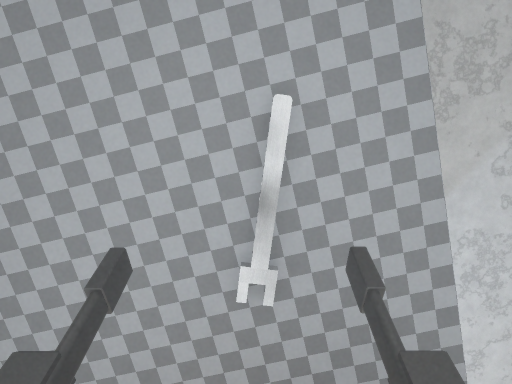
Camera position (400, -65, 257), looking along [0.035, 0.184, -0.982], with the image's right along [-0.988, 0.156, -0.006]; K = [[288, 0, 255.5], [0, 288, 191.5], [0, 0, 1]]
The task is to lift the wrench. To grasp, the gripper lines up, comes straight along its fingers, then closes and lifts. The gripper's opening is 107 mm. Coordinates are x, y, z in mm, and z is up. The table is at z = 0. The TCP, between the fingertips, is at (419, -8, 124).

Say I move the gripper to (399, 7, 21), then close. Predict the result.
The fingers miss it, and close on air.

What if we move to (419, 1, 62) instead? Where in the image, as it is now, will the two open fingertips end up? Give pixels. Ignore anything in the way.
(171, 233) and (321, 233)

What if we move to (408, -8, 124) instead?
(150, 256) and (368, 255)
